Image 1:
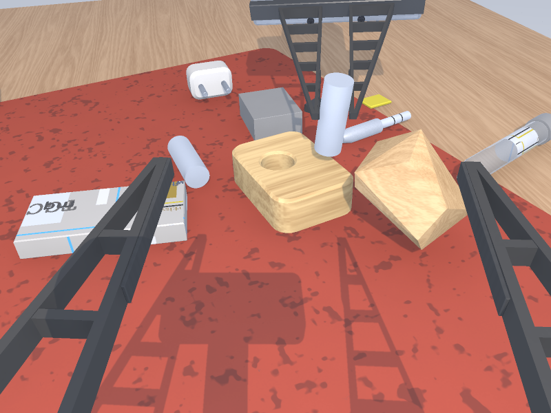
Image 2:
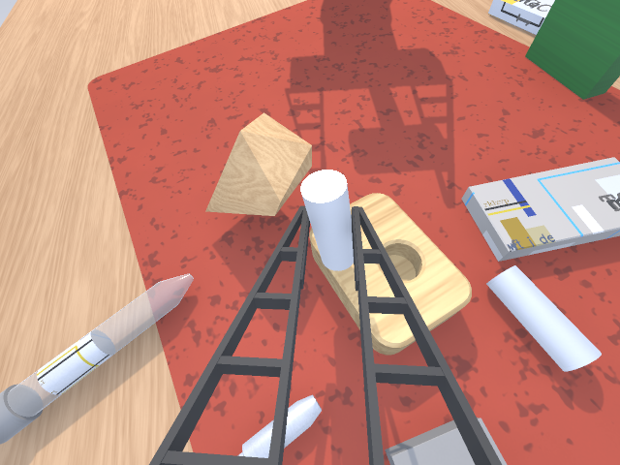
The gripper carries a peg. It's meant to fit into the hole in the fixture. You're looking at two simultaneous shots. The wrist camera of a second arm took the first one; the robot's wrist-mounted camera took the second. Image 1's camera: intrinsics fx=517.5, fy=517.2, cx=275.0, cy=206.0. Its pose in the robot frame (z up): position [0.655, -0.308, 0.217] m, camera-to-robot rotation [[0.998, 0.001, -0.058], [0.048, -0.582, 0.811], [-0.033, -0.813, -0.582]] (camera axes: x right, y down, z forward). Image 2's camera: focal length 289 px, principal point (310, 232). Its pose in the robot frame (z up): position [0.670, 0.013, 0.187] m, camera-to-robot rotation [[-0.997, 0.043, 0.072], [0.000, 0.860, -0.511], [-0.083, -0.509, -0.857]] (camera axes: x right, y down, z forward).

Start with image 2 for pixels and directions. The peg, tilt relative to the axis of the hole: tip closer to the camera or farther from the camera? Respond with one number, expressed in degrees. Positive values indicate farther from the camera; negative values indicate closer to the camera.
-4

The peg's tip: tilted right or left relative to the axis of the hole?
Right

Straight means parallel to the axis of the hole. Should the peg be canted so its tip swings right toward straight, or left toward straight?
Left

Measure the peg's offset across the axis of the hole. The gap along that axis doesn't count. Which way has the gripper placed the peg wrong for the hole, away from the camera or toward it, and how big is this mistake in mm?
Toward the camera, 8.6 mm.

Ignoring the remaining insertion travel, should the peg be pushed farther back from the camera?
Yes.

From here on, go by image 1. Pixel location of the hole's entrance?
(277, 160)

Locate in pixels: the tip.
(327, 148)

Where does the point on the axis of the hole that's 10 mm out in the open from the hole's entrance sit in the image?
(277, 145)

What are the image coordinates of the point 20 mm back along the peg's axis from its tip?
(332, 119)

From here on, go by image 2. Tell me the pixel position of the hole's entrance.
(400, 260)

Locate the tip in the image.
(338, 255)

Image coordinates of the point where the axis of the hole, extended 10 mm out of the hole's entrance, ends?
(405, 250)

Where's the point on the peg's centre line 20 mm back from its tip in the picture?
(332, 229)

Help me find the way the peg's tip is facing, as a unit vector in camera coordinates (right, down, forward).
[0.19, 0.60, 0.78]

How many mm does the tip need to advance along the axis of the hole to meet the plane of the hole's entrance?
7.7 mm

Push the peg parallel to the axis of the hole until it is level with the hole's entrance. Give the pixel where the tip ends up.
(338, 262)

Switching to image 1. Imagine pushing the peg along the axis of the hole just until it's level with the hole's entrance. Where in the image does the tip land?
(327, 159)

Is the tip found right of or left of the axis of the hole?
Right

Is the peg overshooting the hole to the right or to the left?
right

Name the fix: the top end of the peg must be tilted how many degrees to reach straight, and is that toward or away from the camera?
7 degrees away from the camera
